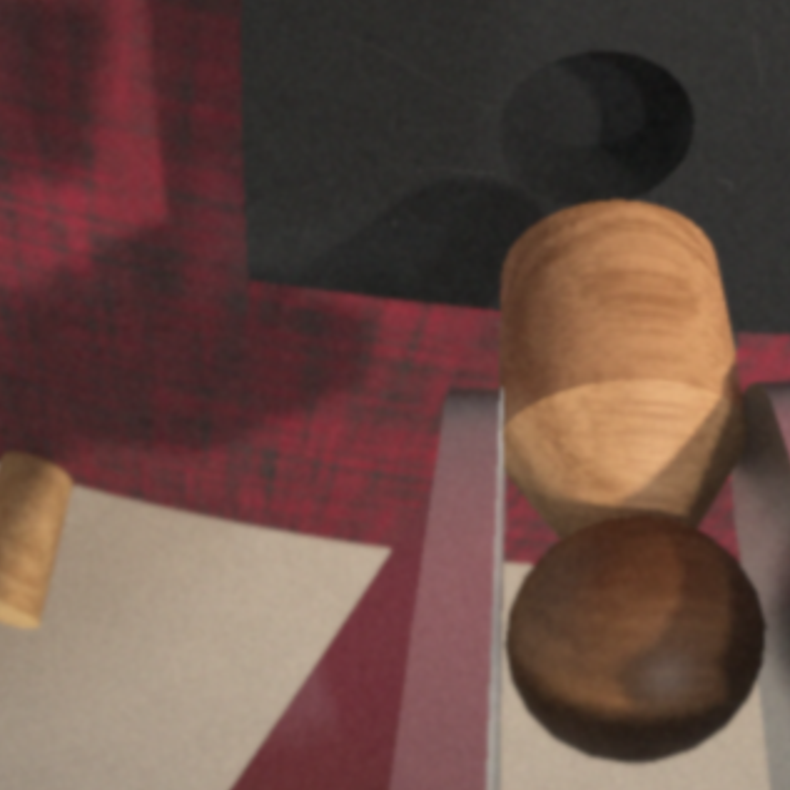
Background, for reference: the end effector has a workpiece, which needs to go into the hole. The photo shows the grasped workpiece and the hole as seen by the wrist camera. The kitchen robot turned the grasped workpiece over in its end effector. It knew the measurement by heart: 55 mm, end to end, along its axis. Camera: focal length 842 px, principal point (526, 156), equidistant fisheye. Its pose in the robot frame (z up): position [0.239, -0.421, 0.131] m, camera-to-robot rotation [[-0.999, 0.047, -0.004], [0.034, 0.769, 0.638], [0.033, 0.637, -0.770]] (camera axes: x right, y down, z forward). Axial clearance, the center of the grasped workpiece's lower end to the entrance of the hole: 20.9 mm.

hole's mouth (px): (597, 134)
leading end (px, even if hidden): (609, 276)
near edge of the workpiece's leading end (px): (598, 202)
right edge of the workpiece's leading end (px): (711, 264)
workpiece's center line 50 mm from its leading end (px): (639, 701)
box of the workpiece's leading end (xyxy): [506, 201, 711, 339]
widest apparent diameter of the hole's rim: 196 px
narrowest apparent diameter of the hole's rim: 154 px
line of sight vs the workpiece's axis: 48 degrees
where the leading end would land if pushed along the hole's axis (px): (593, 163)
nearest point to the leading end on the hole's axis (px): (615, 246)
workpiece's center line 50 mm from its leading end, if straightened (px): (661, 699)
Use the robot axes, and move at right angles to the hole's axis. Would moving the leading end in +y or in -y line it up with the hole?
-y
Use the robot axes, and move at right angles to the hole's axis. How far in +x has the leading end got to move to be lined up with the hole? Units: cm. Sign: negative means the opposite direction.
-0.05
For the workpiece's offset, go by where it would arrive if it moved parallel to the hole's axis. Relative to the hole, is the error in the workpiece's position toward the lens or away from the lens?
Away from the lens
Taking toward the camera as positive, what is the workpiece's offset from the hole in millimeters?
-5.1 mm
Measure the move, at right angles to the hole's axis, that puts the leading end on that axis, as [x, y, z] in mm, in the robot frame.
[-0.5, -5.2, 0.0]
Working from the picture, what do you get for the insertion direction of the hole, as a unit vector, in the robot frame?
[0.00, 0.00, -1.00]
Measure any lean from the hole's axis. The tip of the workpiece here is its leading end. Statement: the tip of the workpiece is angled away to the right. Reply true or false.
true
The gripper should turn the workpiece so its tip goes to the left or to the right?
So the tip goes to the left.
